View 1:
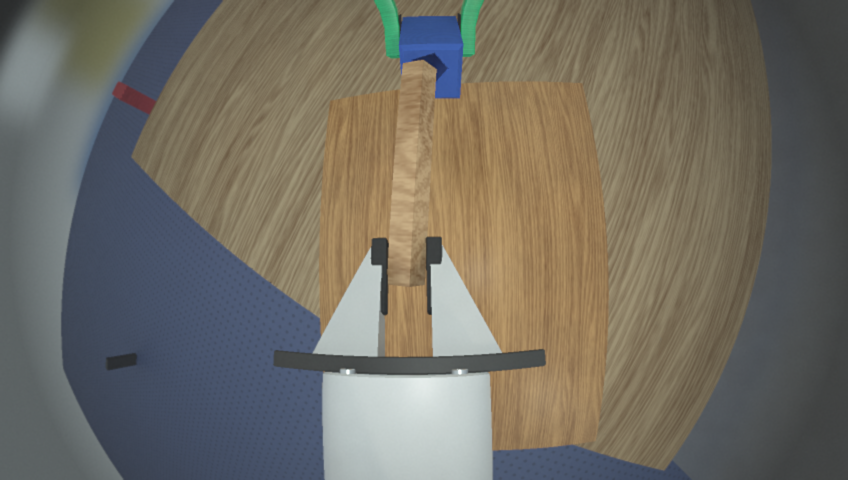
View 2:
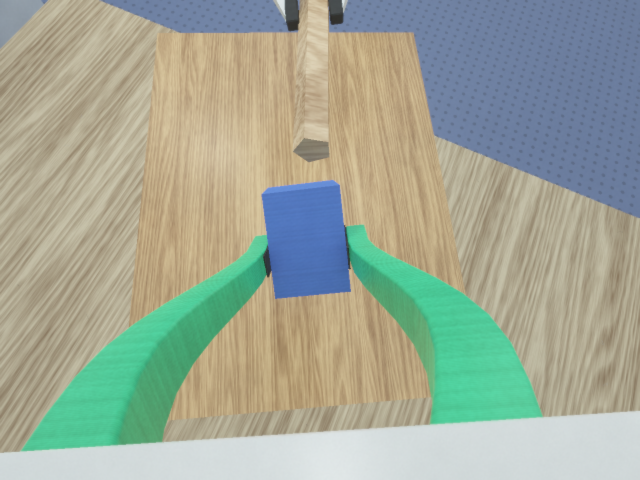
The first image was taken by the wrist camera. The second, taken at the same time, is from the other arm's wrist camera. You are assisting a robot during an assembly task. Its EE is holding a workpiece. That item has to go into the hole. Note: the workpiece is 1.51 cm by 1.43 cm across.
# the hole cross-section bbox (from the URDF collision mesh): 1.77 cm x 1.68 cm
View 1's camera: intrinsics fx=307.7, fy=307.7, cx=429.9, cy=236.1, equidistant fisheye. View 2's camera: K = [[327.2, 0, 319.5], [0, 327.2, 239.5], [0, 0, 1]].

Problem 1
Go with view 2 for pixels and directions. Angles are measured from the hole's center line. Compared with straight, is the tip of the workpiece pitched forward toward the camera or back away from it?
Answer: The tip is pitched forward toward the camera.
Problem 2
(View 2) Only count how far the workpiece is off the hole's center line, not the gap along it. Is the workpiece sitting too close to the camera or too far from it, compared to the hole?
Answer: Too close
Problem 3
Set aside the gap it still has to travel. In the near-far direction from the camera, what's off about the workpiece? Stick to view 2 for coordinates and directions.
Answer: It's too near the camera.
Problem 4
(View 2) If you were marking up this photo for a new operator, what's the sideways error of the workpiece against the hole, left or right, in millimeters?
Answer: Right, 4.0 mm
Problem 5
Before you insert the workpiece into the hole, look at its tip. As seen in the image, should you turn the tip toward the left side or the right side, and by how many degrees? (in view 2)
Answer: The right side, 6.5 degrees
